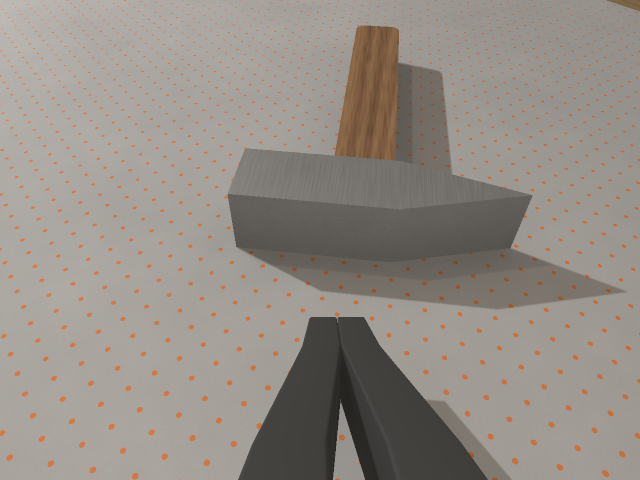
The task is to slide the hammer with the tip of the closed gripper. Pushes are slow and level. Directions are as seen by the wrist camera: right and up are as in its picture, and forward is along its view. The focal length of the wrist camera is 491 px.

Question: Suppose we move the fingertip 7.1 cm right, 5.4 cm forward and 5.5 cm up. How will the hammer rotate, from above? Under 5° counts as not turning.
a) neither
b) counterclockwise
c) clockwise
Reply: b
